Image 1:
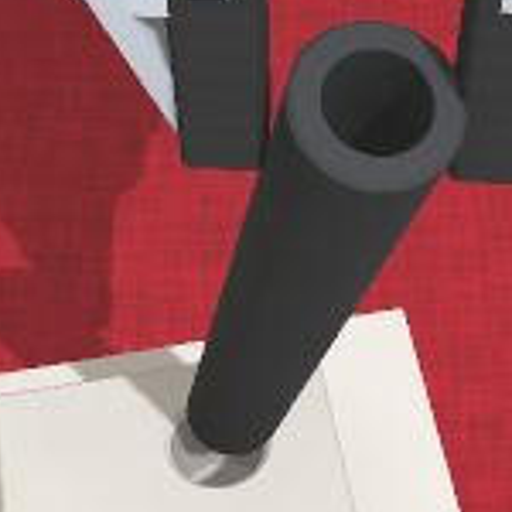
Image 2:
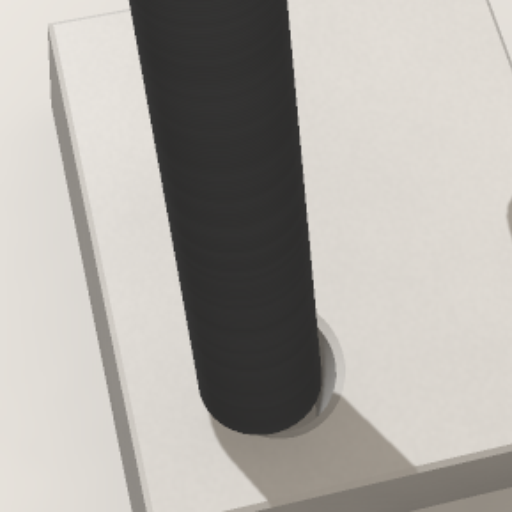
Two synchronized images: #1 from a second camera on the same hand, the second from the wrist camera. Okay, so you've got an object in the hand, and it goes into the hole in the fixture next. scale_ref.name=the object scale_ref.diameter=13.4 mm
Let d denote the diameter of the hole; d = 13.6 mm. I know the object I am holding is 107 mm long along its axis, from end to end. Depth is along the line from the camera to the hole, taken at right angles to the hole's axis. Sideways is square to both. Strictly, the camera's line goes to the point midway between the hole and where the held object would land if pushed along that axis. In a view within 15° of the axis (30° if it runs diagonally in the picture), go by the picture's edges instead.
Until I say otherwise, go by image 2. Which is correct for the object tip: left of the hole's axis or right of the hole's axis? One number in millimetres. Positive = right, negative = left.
-1.3
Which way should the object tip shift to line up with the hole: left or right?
Right
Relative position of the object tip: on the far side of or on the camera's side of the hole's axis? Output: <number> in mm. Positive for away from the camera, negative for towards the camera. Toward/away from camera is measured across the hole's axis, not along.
-3.2
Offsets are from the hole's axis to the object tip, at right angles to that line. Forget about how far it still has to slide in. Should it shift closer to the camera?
No
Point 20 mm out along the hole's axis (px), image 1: (210, 368)
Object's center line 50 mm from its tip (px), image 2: (216, 62)
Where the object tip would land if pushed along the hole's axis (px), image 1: (235, 425)
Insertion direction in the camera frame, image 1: [-0.05, 0.55, 0.84]
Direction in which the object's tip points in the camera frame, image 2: [0.11, 0.77, 0.63]
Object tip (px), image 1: (233, 409)
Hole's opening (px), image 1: (217, 440)
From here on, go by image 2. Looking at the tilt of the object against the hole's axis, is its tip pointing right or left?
Right
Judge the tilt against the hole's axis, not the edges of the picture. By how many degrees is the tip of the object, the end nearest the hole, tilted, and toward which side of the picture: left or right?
14.4° to the right
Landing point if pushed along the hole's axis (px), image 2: (256, 389)
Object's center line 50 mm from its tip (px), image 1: (278, 315)
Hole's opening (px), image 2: (276, 366)
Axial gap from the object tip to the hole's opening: 4.7 mm
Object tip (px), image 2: (259, 378)
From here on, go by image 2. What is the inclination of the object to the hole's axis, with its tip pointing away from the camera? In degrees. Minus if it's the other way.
-13.3
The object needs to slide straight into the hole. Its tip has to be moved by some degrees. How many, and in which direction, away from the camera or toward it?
13.3 degrees, away from the camera.
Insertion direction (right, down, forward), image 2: [-0.05, 0.55, 0.84]
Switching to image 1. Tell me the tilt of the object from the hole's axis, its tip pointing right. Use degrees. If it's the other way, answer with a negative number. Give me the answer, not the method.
-6.2
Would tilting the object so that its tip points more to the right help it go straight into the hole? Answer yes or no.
yes
